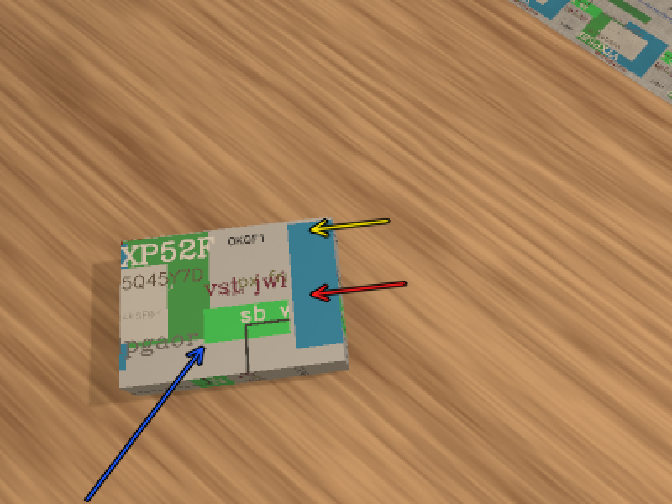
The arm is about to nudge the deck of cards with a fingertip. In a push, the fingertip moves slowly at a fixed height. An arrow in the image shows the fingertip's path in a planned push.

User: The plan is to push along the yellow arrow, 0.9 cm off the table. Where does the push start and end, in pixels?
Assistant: From (387, 221) to (312, 229)

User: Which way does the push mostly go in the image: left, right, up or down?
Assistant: left

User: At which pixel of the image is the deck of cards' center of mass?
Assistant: (235, 305)

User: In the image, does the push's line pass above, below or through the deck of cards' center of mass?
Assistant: Above it

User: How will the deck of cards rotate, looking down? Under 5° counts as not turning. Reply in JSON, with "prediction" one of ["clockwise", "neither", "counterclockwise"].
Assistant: {"prediction": "counterclockwise"}
